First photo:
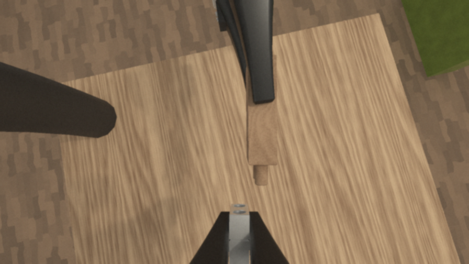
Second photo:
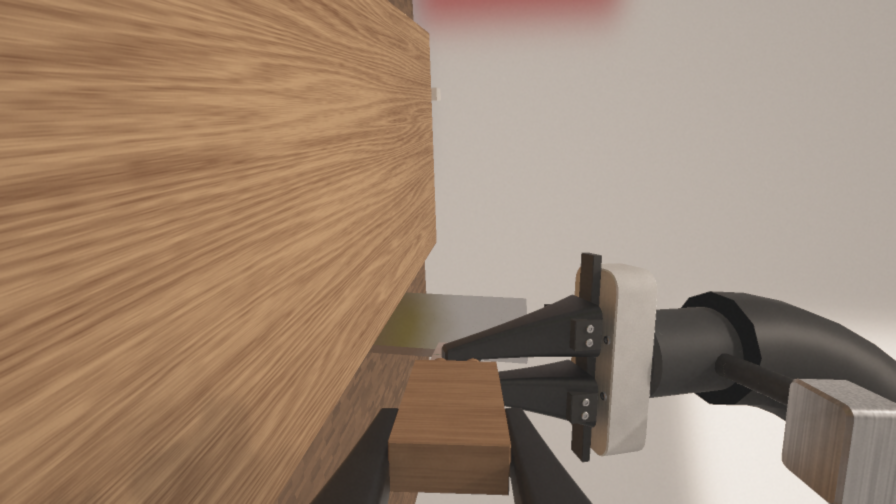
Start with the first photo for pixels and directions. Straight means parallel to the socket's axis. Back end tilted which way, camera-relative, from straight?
Toward the camera.

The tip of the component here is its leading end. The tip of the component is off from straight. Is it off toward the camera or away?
away

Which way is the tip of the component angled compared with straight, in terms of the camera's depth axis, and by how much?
Away from the camera, 5°

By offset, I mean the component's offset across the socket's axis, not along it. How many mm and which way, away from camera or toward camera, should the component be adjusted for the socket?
3 mm away from the camera.

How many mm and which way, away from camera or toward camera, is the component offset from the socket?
3 mm toward the camera.

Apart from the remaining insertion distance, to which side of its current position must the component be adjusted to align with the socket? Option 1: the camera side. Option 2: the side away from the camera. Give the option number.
2

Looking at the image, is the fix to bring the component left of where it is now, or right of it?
The fix is to bring it left.

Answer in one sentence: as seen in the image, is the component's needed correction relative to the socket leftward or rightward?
Its needed correction is leftward.
